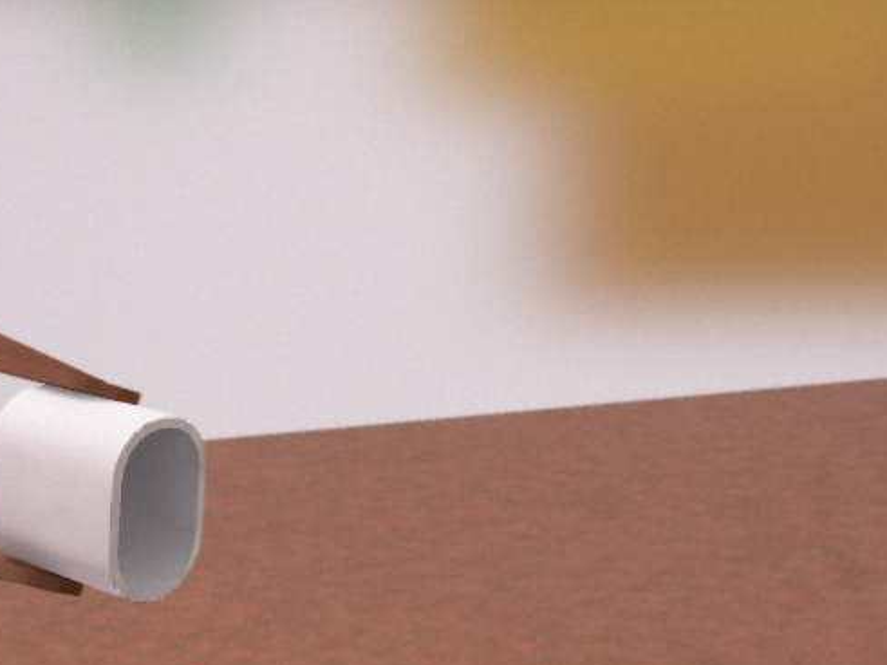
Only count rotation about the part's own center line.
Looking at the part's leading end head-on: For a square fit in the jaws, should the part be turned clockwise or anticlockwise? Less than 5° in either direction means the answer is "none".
Clockwise
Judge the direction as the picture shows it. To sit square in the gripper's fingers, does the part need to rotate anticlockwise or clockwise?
Clockwise
